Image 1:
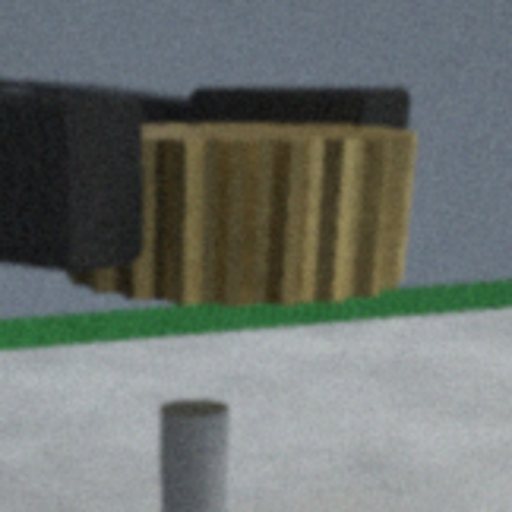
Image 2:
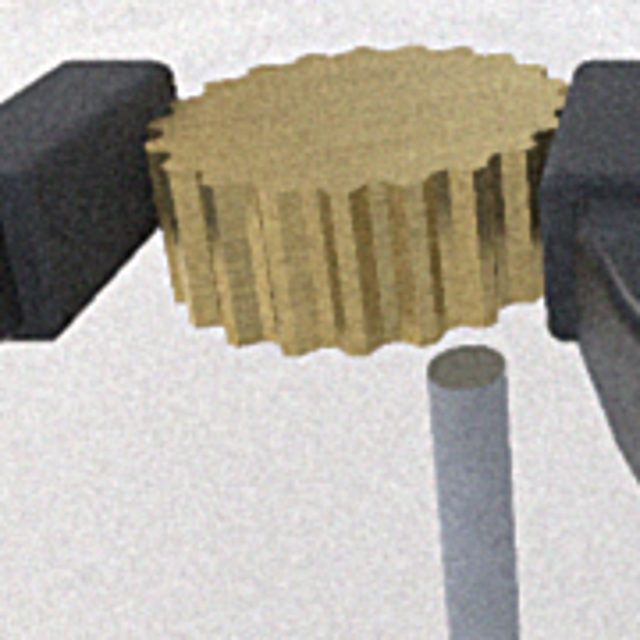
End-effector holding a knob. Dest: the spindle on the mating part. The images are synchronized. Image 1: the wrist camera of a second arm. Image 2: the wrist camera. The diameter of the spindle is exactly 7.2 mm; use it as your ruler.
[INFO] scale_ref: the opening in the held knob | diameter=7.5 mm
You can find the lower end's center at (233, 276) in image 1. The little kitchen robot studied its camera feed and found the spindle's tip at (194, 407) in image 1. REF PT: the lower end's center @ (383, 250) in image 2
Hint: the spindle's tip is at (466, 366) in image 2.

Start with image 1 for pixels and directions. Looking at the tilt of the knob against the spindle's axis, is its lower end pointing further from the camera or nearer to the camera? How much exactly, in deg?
0°
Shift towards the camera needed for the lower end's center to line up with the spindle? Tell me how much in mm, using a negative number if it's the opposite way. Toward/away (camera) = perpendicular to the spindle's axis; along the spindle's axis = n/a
5.1
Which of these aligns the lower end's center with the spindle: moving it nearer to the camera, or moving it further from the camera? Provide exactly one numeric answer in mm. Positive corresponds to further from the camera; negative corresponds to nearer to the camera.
-5.1
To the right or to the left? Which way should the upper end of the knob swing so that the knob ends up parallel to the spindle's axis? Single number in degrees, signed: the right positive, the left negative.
-1
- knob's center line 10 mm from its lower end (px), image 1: (237, 168)
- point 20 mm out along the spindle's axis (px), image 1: (193, 196)
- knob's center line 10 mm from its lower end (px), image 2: (371, 143)
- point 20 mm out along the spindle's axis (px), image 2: (452, 165)
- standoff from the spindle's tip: 11.9 mm
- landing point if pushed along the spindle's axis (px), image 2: (394, 366)
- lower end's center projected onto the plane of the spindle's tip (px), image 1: (231, 395)
